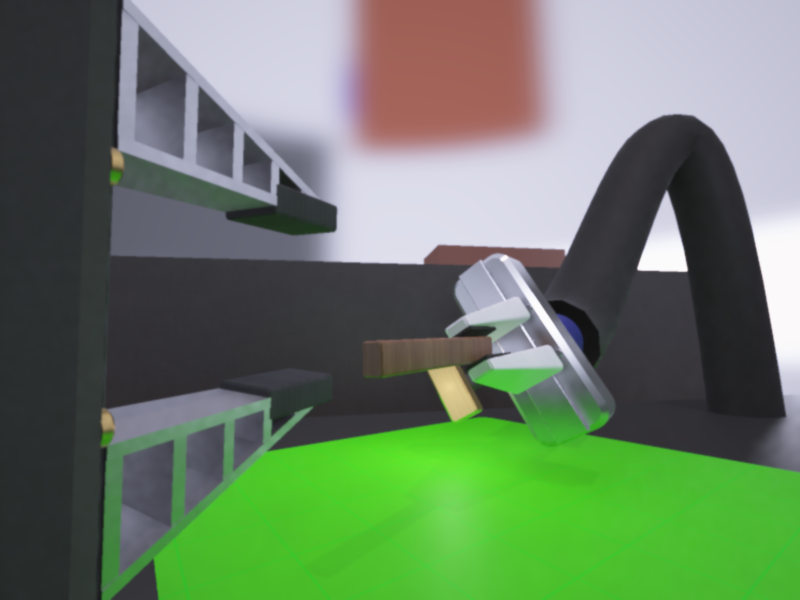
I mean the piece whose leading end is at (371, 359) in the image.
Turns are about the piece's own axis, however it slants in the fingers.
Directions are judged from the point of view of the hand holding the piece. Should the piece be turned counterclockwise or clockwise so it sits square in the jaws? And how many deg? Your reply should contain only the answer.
29 degrees clockwise

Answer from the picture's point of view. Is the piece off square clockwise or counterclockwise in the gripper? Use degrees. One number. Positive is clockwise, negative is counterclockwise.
29

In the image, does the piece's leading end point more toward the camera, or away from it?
toward

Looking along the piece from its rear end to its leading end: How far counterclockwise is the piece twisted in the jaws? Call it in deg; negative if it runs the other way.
29
